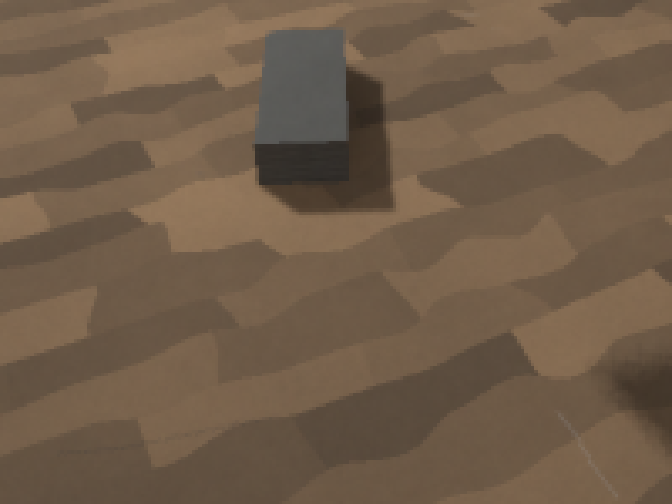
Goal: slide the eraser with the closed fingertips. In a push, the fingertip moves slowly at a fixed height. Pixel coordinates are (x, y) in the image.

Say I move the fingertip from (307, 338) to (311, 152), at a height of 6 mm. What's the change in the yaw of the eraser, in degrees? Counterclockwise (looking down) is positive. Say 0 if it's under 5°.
0
